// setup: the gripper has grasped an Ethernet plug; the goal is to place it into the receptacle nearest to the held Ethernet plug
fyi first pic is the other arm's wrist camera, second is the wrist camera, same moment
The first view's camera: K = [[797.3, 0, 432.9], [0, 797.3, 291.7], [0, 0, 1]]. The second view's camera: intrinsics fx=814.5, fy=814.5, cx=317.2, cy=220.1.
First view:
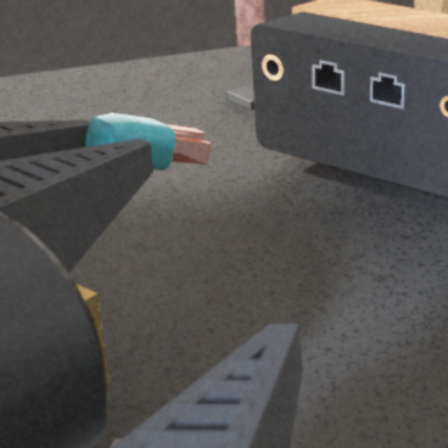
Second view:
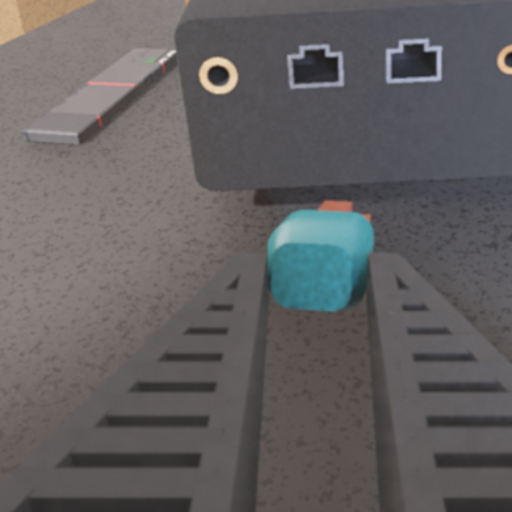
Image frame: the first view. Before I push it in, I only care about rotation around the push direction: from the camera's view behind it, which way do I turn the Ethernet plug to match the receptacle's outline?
Counterclockwise

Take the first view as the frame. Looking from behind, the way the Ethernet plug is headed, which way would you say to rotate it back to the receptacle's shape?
Counterclockwise.

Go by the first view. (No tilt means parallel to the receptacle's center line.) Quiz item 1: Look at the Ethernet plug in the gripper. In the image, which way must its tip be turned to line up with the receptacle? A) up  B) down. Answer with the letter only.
A

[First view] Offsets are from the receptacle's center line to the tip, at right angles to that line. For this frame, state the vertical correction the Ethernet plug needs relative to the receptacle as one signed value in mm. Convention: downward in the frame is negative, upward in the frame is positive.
+4.2 mm

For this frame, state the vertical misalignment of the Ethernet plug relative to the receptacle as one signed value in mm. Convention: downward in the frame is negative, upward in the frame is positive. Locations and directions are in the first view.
-4.2 mm

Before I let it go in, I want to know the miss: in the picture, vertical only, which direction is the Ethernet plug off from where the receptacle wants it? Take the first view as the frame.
Down

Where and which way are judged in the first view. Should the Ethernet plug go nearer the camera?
No
